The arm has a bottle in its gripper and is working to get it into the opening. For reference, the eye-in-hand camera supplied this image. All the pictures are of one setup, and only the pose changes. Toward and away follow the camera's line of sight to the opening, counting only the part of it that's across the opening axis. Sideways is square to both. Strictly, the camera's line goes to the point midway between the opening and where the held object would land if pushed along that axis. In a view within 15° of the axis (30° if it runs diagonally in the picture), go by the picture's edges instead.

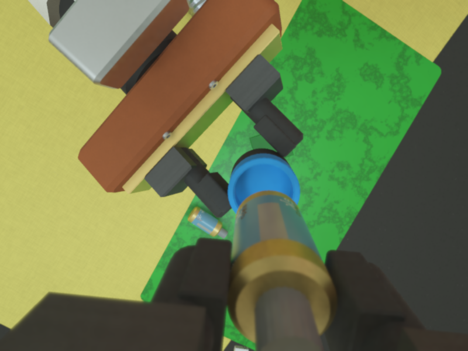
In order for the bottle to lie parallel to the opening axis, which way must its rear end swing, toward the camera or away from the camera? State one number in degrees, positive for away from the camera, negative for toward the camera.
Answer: 0.0
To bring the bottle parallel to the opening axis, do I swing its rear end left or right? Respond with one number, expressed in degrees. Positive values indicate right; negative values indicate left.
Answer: 0.0
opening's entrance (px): (263, 193)

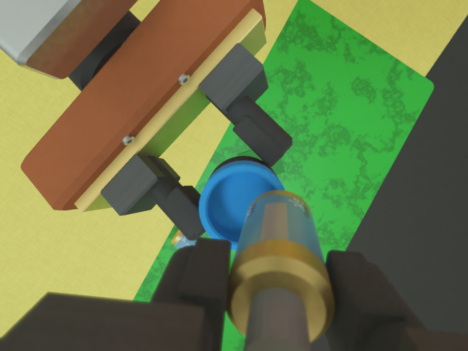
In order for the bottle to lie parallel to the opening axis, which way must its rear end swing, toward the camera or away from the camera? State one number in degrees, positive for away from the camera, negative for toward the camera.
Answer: -3.0
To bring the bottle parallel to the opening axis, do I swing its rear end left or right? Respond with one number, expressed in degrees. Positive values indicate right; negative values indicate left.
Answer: +8.4
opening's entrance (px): (243, 209)

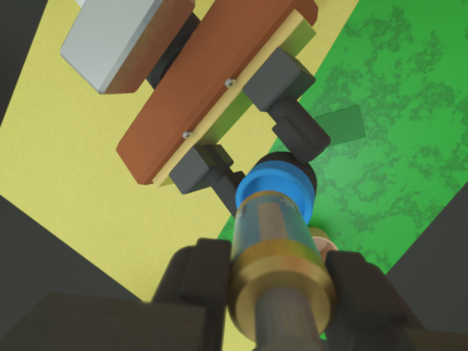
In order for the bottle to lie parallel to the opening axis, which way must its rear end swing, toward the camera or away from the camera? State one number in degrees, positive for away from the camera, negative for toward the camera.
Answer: +12.3
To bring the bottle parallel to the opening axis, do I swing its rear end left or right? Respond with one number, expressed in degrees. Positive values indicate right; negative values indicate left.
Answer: -13.2
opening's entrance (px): (272, 205)

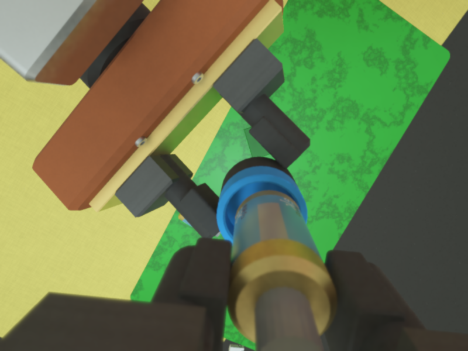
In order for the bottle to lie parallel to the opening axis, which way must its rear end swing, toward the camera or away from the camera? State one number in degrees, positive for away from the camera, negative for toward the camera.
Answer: +3.2
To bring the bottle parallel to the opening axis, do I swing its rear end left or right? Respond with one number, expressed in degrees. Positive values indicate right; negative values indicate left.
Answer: +0.6
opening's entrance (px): (262, 217)

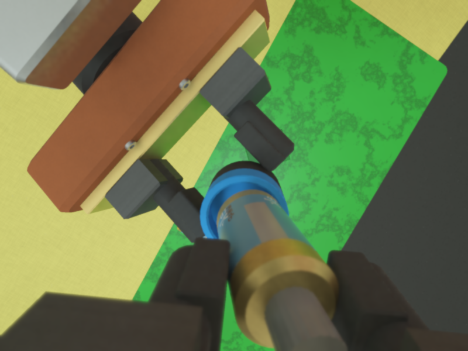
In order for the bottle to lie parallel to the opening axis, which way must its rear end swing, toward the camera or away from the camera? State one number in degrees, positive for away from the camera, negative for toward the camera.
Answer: -0.6
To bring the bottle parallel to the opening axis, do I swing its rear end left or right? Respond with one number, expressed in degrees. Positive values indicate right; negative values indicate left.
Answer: -11.0
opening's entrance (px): (244, 218)

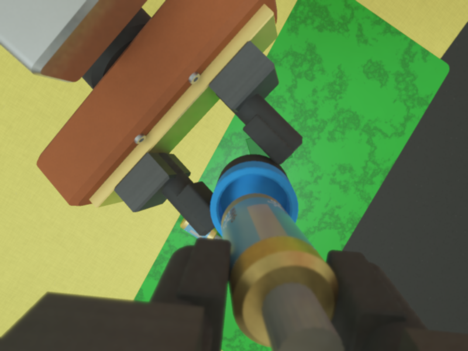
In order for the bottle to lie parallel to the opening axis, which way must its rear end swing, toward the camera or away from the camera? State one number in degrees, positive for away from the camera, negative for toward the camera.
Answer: +2.0
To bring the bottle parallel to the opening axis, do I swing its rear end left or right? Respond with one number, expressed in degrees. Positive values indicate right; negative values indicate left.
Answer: -8.4
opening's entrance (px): (254, 210)

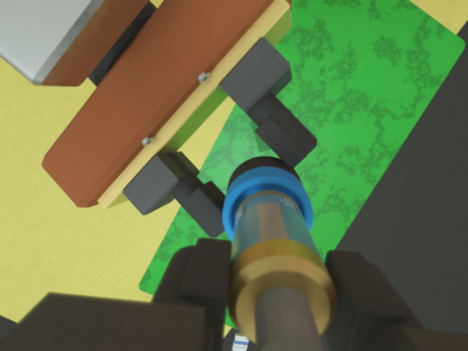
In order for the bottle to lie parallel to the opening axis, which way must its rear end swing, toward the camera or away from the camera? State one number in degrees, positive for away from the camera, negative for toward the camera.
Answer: +5.1
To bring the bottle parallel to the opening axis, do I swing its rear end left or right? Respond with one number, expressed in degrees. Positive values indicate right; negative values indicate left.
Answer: -1.0
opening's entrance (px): (267, 218)

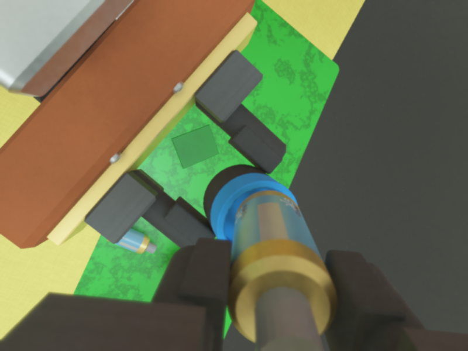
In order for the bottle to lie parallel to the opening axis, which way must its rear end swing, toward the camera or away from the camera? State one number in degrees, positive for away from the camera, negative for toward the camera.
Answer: +14.5
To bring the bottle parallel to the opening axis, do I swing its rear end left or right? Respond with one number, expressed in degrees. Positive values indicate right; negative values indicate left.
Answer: +14.3
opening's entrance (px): (259, 223)
